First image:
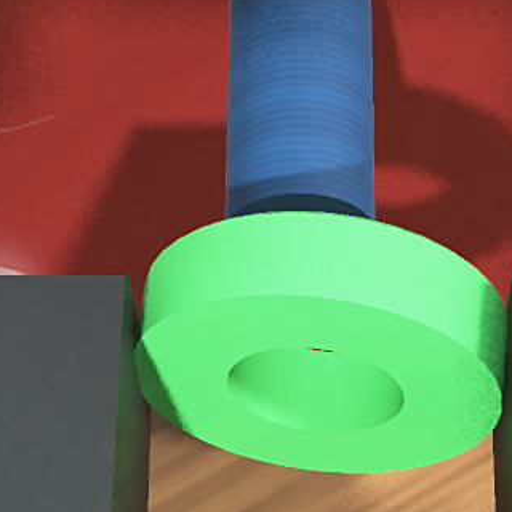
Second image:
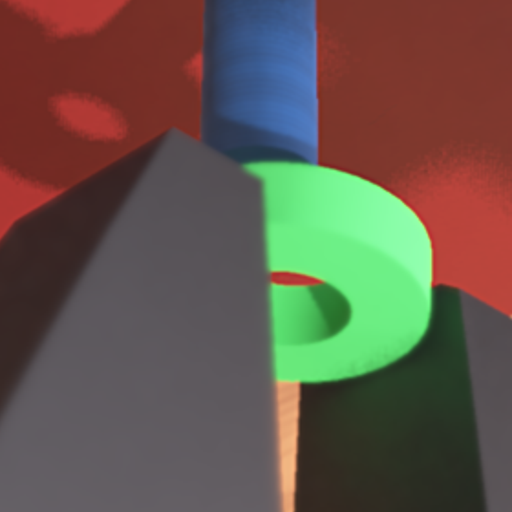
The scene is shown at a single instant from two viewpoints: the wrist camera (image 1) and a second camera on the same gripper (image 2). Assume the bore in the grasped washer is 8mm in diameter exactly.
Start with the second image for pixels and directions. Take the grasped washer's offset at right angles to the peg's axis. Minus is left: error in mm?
1.8 mm
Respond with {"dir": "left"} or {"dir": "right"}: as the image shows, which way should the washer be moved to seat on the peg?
{"dir": "left"}
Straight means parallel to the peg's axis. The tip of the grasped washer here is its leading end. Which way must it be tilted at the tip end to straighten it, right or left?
left
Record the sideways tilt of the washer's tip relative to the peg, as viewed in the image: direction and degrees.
Right, 4.5°
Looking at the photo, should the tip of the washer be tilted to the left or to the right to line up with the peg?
To the left.
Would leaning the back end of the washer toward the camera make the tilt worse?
Yes
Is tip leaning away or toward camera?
away
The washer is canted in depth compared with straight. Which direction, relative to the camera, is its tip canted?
Away from the camera
